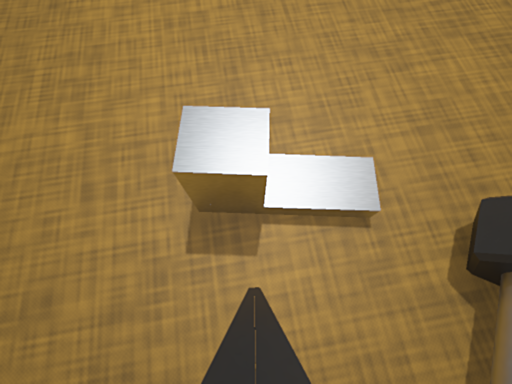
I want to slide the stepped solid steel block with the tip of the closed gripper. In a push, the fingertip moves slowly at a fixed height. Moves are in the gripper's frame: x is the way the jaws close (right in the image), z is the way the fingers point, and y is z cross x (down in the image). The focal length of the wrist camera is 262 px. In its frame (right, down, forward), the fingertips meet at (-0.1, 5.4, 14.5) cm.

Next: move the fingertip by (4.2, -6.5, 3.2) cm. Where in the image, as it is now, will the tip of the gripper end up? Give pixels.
(316, 171)

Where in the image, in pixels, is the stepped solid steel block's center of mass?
(257, 173)

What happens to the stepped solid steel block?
It slides, and turns counterclockwise by about 30° (seen from above).

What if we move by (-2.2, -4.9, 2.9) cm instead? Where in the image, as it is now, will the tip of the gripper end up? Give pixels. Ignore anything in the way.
(219, 197)

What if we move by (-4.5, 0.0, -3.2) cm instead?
(151, 325)
